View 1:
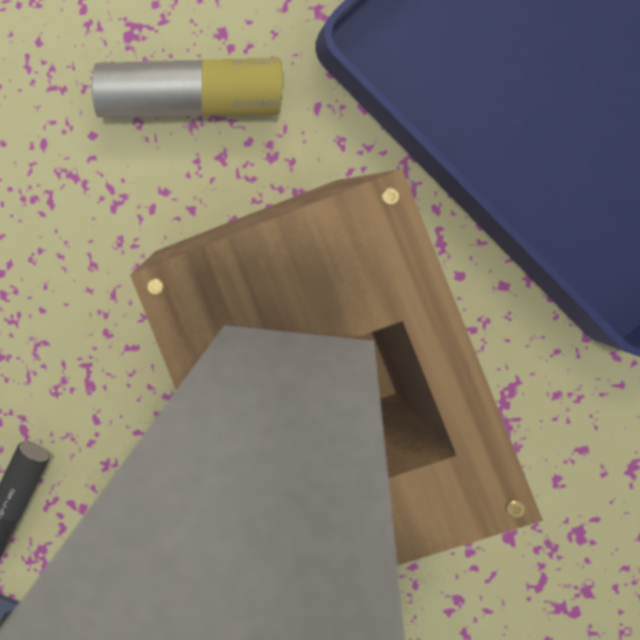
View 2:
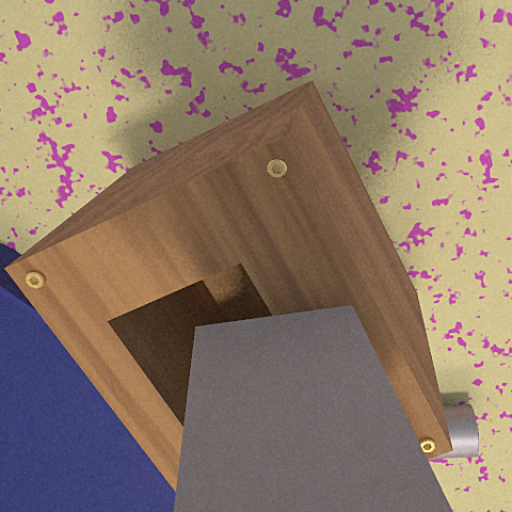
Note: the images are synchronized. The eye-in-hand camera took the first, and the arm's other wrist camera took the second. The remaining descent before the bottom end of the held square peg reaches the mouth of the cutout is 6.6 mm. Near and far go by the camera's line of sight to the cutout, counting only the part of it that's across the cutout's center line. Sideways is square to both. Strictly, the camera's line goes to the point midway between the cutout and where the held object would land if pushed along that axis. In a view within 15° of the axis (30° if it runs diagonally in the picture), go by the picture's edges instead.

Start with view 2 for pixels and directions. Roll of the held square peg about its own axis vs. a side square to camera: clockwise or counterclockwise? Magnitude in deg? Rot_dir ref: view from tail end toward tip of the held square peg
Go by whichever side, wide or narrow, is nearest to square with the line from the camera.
Clockwise, 4°
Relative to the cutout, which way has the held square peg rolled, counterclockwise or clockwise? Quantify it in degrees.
Clockwise, 24°
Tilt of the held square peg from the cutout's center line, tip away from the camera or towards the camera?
Away
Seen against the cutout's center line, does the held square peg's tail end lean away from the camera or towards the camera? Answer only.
Towards
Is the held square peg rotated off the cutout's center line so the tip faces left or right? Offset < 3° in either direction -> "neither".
Left
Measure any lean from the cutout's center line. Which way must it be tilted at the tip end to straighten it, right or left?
right
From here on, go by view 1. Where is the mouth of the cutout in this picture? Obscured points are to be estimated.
(359, 412)
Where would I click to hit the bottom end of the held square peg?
(293, 400)
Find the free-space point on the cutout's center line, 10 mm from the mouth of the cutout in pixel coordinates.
(369, 426)
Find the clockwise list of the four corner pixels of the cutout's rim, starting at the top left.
(265, 370), (402, 320), (456, 455), (317, 501)
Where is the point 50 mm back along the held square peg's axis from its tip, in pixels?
(268, 505)
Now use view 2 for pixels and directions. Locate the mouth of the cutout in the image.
(211, 351)
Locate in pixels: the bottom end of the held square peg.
(281, 381)
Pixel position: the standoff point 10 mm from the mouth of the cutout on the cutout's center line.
(201, 378)
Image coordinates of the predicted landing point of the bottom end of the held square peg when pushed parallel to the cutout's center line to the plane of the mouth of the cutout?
(284, 363)
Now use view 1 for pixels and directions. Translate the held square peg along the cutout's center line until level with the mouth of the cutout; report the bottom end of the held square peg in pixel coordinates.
(290, 392)
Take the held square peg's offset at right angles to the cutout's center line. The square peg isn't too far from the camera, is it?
No, it isn't.
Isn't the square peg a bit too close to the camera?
Yes
